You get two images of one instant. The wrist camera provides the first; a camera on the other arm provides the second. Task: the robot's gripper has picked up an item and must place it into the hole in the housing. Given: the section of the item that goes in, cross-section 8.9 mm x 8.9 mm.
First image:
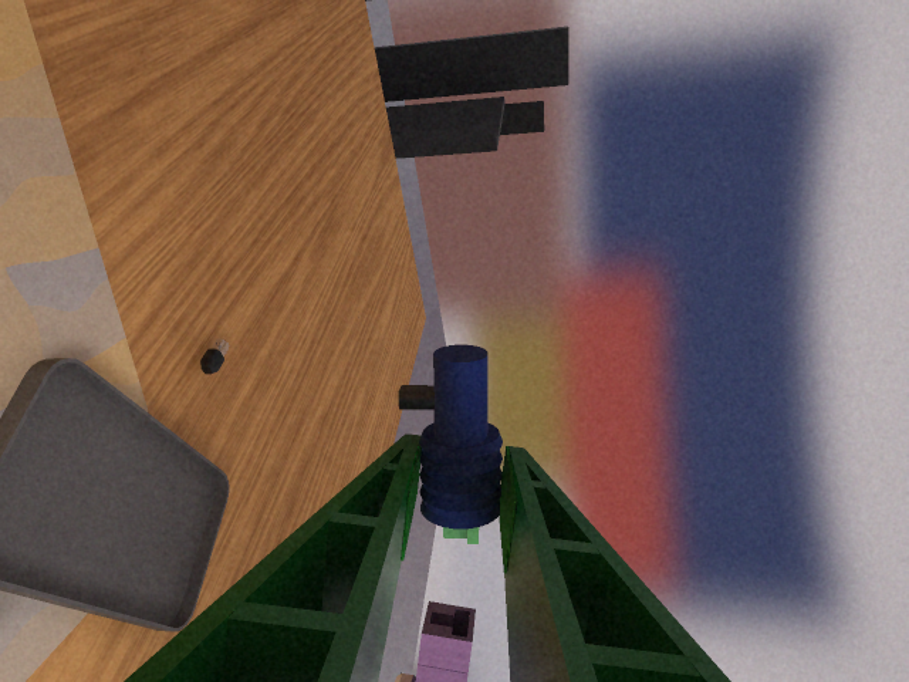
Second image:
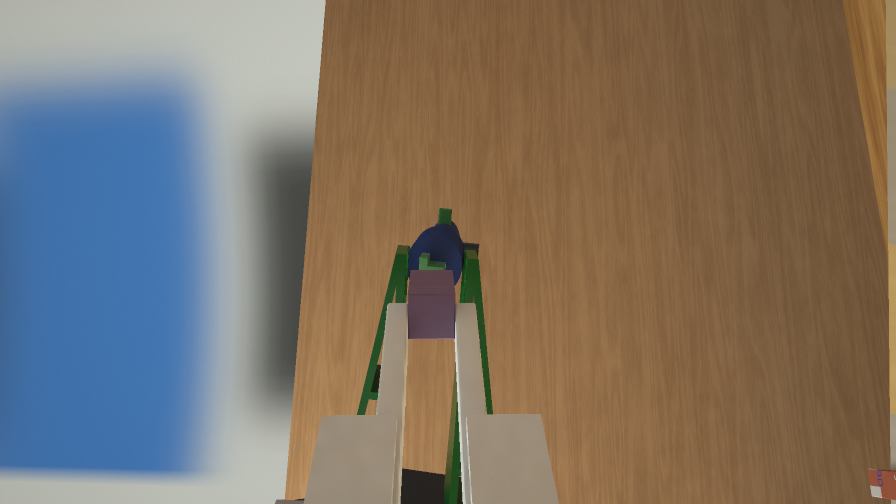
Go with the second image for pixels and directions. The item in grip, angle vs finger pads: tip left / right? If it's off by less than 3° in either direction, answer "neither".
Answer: left
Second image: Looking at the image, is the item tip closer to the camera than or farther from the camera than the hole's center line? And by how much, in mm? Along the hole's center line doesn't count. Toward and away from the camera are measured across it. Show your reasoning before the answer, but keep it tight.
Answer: The second image: tip at (431, 270), hole at (431, 290)
The first image: tip at (461, 535), hole at (449, 620)
Let g be the gap along the axis, d the offset away from the second image's camera, and s the offset to the right in the second image
s ≈ -0.1 mm
In the second image it looks 6.7 mm out along the axis: 0.28 g - 0.96 d = 6.7
In the first image it looks 19.7 mm out along the axis: 0.8 g - 0.6 d + 0.01 s = 19.7
Solving: g = 24.8 mm, d = 0.3 mm
=> 0.3 mm farther
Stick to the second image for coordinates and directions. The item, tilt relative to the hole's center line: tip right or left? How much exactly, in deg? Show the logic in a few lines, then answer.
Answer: Tip at (431, 270)
30 mm back along its center line: (440, 252)
If it were straight, that would be at (431, 252)
The difference has a component of 9.1 px right
At about 2.54 px/mm, that's 9.1 / 2.54 = 3.6 mm
Its rear end leans asin(3.6 / 30) = 7° that way, so its tip points left
=> 7° left
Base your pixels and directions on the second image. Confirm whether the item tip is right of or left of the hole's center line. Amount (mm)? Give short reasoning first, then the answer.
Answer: Tip at (431, 270), hole at (431, 290)
Gap along the axis ≈ 24.8 mm
Pushed straight in, it lands at (431, 290)
Its miss has a component of 0.4 px left
Scale that way ≈ 3.2 px/mm
Offset = 0.4 / 3.2 = 0.1 mm
=> 0.1 mm left
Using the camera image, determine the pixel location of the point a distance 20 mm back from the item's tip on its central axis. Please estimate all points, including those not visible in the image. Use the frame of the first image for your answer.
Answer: (460, 460)
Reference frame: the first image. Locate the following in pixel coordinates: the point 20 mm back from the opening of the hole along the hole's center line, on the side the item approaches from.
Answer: (458, 551)
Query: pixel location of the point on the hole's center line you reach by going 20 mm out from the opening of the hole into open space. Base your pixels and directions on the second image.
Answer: (431, 273)
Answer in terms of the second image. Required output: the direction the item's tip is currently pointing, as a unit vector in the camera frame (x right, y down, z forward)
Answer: [-0.10, 0.22, -0.97]
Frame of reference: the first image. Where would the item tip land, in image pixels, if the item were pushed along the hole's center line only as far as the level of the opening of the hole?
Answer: (450, 621)
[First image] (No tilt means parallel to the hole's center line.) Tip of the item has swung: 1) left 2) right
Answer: 2
